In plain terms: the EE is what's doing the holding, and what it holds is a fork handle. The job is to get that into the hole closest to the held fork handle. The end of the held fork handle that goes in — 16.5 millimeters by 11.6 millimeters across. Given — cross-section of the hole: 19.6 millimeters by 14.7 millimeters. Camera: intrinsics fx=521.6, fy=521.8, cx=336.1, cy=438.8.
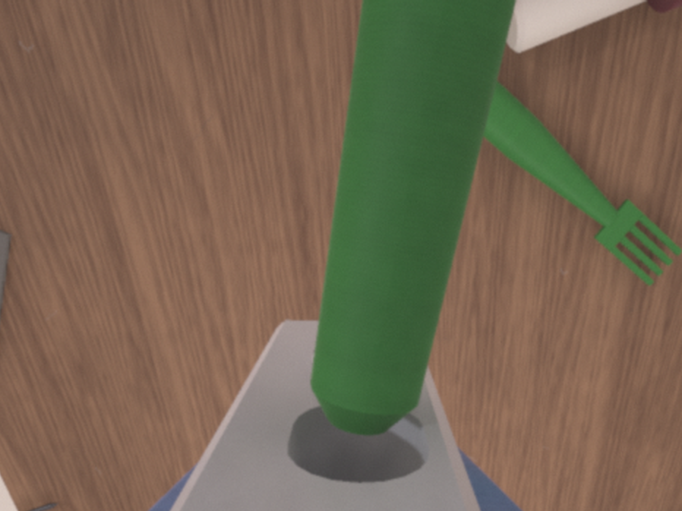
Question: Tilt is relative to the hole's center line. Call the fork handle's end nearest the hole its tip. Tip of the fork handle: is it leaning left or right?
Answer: Left.
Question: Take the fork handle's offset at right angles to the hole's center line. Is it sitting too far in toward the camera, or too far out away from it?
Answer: Too far out away from it
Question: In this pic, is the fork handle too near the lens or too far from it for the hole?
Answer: Too far
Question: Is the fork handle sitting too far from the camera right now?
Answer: Yes
